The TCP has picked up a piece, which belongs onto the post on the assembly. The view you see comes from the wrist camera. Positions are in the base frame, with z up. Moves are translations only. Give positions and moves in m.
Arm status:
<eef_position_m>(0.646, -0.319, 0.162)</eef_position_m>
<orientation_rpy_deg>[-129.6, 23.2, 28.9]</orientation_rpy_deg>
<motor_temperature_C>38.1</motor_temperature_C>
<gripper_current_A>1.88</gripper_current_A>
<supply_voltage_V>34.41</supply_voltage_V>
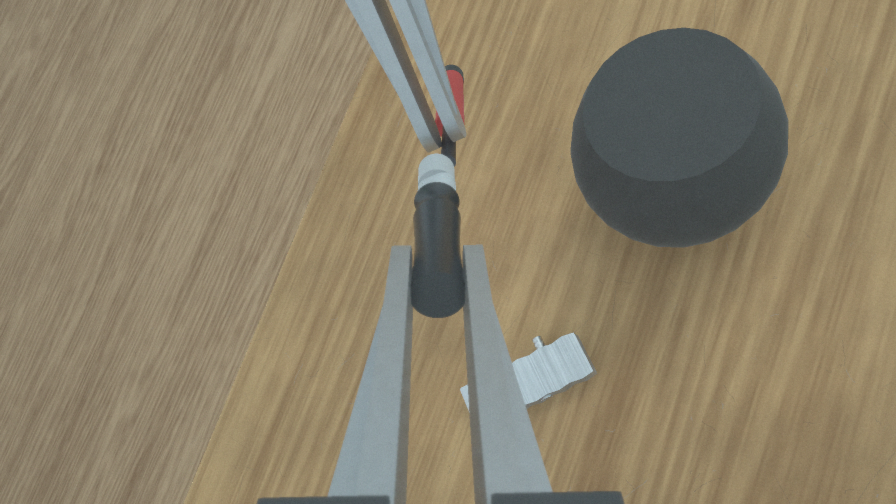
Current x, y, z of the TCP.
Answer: (0.646, -0.319, 0.162)

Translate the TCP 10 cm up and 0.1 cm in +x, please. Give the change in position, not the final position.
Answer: (0.001, 0.000, 0.100)
